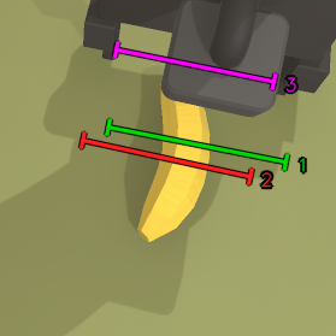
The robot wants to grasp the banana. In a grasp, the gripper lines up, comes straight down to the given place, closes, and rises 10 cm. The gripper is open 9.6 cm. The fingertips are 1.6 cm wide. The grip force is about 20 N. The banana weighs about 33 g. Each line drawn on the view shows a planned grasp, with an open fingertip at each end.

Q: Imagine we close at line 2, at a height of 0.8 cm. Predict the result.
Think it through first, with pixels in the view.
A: Open fingertips: (82, 140) and (250, 176)
Way in: clear.
The fingers overlap it by 1.5 cm from their tips.
Width at the pads: 2.6 cm
Once gripped, the pads press on it head-on.
Weight: about 33 g
Center of mass: (179, 153), 0.4 cm horizontally from the middle of where it's gripped
The pads can hold that.
Answer: It's held firmly, and lifts cleanly.
